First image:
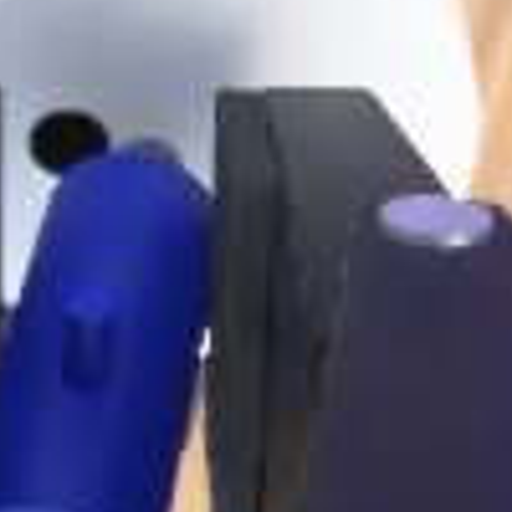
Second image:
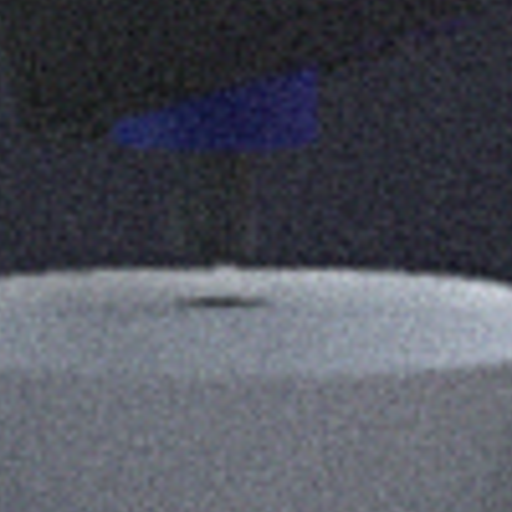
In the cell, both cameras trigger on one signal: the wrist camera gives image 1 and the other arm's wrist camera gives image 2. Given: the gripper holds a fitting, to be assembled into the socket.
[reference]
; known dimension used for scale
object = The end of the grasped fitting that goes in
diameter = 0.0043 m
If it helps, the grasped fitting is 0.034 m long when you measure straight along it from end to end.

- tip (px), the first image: (149, 166)
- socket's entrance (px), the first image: (69, 144)
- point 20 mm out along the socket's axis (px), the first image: (44, 364)
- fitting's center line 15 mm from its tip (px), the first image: (108, 328)
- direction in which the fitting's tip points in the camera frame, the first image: [0.15, -0.52, 0.84]
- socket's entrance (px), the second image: (221, 302)
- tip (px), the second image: (213, 253)
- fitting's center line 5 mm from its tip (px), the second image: (214, 156)
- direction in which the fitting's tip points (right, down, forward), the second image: [-0.01, 0.98, 0.20]
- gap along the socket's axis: 2.1 mm
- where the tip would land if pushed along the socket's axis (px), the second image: (213, 294)
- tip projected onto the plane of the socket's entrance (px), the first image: (150, 146)

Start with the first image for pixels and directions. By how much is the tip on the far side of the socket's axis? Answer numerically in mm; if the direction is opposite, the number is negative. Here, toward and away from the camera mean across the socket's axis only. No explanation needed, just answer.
-0.4

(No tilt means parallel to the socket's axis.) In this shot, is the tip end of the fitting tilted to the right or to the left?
It's tilted to the right.

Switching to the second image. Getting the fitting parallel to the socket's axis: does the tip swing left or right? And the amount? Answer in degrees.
right, 1°
